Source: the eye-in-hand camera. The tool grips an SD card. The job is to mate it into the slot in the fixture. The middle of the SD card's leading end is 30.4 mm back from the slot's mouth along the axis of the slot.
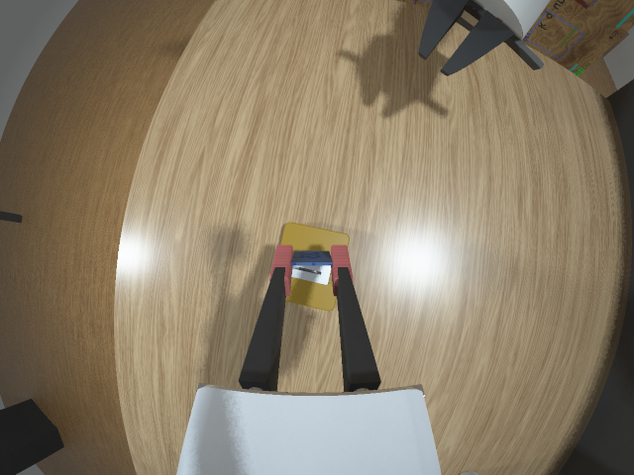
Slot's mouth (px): (306, 270)
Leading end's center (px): (311, 252)
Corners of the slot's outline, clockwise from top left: (292, 265), (321, 272), (320, 274), (291, 268)
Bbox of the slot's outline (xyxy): [291, 265, 321, 274]
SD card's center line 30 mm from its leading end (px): (311, 263)
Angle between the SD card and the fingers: 24°
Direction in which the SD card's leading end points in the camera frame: [-0.01, -0.12, 0.99]
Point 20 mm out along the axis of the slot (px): (303, 271)
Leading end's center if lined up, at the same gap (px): (301, 272)

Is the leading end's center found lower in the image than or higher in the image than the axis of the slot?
Higher

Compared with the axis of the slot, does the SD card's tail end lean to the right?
Yes

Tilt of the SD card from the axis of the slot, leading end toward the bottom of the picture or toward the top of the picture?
Up

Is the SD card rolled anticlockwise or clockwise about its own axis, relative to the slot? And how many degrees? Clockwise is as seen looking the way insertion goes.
Anticlockwise, 12°

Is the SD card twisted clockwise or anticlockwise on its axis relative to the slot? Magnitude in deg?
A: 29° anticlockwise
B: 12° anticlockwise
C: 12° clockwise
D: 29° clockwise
B
